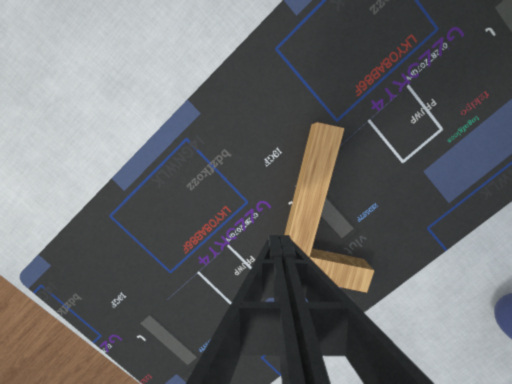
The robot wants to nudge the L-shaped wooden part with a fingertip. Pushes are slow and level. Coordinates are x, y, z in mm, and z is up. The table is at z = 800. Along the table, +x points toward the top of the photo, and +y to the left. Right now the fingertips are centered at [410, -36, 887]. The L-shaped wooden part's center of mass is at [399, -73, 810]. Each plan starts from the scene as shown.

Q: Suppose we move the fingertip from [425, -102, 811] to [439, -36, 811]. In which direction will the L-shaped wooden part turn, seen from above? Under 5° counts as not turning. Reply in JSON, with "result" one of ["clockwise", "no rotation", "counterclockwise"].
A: {"result": "counterclockwise"}

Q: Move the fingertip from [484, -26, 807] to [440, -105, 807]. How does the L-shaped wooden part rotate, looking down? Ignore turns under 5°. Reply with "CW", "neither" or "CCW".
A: CW
